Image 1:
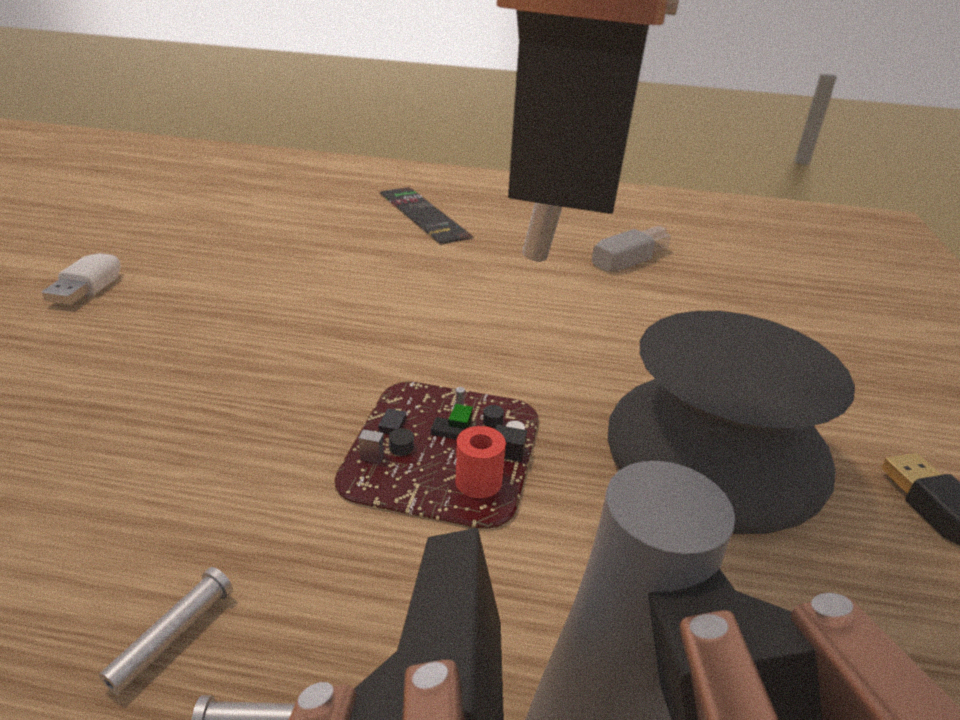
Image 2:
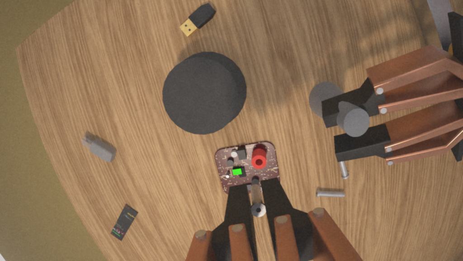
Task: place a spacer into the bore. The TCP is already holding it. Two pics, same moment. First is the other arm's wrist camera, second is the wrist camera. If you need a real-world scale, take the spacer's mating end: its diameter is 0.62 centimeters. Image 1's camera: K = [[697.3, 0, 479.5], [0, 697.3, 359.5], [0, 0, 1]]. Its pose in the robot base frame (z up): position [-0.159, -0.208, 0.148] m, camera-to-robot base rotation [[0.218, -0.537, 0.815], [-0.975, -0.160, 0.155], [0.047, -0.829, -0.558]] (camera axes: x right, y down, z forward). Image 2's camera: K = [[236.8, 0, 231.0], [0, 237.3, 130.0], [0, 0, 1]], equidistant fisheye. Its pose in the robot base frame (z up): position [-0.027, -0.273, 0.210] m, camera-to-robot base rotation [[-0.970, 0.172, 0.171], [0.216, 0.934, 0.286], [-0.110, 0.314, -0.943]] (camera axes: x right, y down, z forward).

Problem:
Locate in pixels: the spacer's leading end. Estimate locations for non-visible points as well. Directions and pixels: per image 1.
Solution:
(534, 254)
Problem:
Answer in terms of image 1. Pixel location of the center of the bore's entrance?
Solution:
(481, 441)
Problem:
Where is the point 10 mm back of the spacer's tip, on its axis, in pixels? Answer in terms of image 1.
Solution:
(545, 217)
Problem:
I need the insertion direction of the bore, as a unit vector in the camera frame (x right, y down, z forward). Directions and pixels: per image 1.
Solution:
[-0.05, 0.83, 0.56]
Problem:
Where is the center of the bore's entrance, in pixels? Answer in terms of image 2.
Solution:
(259, 162)
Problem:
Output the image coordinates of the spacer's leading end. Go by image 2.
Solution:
(255, 188)
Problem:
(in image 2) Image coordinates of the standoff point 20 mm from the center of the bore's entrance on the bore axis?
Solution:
(258, 172)
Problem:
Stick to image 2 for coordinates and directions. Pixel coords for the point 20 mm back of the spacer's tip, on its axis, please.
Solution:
(257, 201)
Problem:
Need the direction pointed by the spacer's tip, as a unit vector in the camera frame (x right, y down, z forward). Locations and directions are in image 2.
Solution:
[0.04, -0.14, 0.99]
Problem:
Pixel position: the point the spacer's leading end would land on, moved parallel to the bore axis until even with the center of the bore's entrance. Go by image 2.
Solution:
(256, 152)
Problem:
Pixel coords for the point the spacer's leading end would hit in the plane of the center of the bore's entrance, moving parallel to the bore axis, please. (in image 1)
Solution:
(515, 446)
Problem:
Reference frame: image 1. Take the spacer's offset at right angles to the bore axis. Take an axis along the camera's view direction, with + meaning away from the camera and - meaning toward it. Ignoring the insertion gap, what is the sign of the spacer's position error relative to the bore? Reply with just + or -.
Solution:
-
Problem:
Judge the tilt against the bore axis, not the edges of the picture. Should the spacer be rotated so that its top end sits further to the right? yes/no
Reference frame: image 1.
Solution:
no
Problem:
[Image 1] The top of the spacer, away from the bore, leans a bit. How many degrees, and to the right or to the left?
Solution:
8.4° to the right
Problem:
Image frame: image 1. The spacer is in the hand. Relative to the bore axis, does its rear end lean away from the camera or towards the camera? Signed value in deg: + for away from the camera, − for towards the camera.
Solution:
-7.7
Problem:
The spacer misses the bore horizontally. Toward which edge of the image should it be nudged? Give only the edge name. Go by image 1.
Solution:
left
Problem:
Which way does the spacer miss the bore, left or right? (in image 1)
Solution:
right
